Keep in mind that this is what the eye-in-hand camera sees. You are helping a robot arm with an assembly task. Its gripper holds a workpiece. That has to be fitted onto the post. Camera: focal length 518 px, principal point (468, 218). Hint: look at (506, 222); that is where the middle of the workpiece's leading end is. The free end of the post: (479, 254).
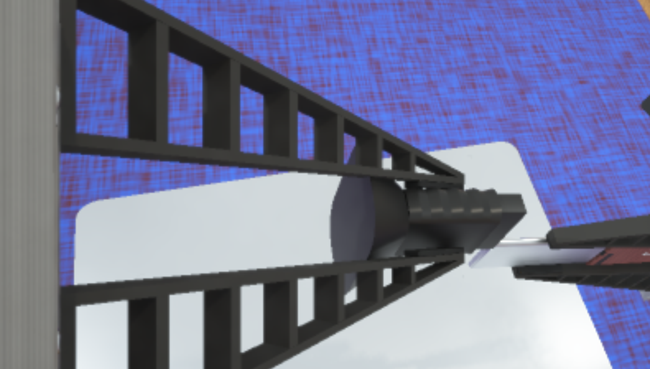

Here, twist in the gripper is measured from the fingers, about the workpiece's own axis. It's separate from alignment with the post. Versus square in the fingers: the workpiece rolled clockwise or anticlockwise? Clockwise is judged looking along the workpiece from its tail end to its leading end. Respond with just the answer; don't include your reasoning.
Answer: Anticlockwise
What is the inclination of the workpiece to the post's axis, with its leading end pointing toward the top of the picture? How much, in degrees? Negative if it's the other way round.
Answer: 0
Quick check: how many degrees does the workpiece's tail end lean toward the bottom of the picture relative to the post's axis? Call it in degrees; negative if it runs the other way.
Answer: 0
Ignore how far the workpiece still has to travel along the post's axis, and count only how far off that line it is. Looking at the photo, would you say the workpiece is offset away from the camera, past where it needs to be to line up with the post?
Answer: No
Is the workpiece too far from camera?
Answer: No
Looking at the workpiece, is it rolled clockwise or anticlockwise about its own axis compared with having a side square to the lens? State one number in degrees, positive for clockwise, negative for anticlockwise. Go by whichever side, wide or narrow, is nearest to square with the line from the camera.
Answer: -30
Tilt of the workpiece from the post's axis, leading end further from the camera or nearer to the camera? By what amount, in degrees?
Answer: 0°
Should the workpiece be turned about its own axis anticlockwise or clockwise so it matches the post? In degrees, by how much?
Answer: 0°
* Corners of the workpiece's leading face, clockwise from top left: (521, 193), (528, 213), (493, 249), (487, 231)
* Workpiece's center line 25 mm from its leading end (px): (446, 223)
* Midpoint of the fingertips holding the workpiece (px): (456, 218)
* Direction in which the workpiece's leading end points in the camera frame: [0.88, 0.00, 0.47]
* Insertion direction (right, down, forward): [0.88, 0.00, 0.47]
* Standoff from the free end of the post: 0.6 mm
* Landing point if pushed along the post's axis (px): (507, 222)
